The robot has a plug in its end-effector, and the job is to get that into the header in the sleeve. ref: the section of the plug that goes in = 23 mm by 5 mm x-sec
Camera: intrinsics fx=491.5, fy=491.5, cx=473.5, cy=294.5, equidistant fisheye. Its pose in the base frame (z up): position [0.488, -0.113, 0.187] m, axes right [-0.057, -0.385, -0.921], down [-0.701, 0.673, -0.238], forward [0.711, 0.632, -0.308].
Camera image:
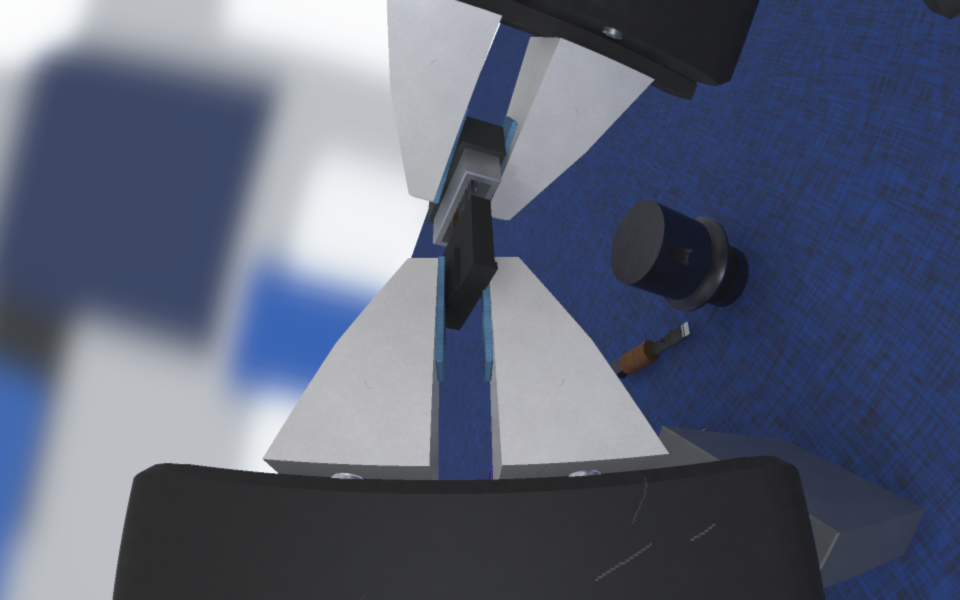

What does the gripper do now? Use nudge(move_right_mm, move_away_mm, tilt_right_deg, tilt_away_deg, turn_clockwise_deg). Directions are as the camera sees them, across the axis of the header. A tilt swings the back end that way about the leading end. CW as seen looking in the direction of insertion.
nudge(0.1, 0.2, 0, 0, 0)

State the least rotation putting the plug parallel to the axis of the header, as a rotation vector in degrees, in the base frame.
[0, 0, 0]

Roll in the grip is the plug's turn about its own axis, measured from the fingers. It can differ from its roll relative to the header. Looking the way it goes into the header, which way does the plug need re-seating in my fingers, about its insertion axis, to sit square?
Counterclockwise

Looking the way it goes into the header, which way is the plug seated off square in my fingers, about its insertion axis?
Clockwise
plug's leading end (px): (464, 228)
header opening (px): (465, 214)
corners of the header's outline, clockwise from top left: (470, 179), (491, 185), (460, 246), (441, 241)
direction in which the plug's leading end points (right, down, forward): [-0.02, -0.79, 0.61]
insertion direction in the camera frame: [-0.02, -0.79, 0.61]
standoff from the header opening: 5.3 mm
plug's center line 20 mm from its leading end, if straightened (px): (465, 289)
